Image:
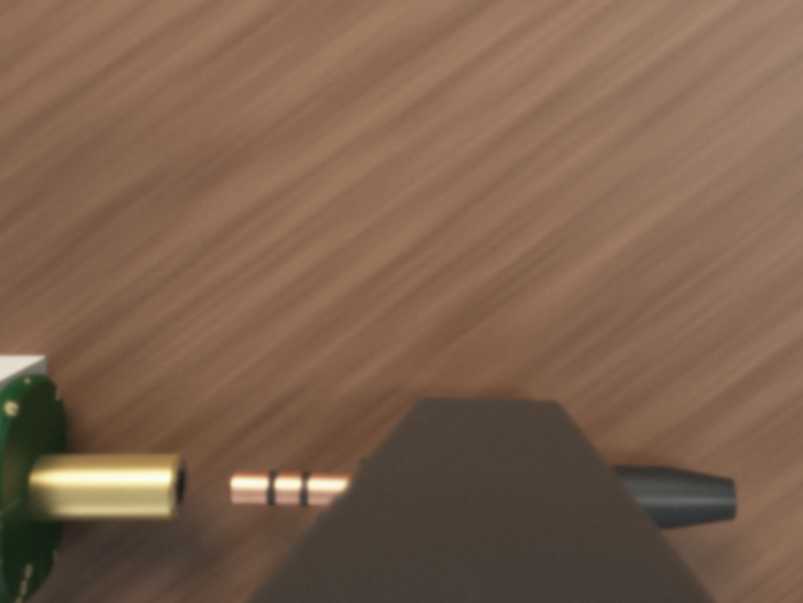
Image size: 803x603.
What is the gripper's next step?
It's lined up and straight, so guide it straight in.
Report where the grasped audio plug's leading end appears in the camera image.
(230, 487)
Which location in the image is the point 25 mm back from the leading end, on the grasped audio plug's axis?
(462, 492)
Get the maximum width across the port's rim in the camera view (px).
36
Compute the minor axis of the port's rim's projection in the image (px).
9
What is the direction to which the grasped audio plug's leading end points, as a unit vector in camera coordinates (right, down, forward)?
[-1.00, -0.02, 0.01]
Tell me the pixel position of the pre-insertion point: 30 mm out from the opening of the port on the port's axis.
(459, 485)
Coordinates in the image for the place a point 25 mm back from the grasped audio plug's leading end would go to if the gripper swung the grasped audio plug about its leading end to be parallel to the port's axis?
(462, 486)
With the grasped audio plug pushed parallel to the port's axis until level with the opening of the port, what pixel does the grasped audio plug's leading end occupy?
(180, 487)
